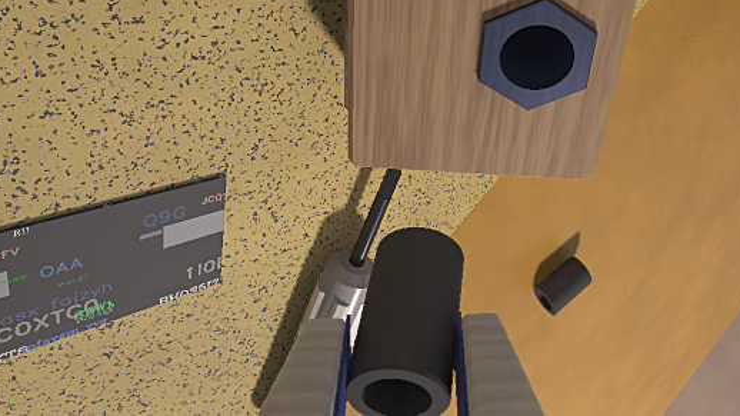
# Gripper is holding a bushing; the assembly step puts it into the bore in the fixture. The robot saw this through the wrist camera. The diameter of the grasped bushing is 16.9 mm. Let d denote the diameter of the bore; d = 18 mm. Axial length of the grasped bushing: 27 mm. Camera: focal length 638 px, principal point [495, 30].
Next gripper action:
Swing the bushing's back end 5° to the right and 3° nearer to the camera, pivoting on its tip. Shift the bushing 26.6 mm to the right and 17.6 mm nearer to the camera. Then slide it straight in.
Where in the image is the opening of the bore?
[537, 58]
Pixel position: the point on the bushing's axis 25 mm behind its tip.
[398, 388]
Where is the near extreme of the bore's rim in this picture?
[537, 24]
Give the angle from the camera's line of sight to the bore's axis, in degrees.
32°
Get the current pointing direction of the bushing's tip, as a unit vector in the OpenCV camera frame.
[0.04, -0.52, 0.85]
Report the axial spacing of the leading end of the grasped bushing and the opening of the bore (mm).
42.4 mm
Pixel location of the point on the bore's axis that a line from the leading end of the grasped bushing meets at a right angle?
[560, 180]
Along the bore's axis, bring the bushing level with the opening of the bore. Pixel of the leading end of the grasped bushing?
[430, 123]
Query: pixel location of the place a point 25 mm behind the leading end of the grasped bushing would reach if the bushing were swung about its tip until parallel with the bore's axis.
[410, 382]
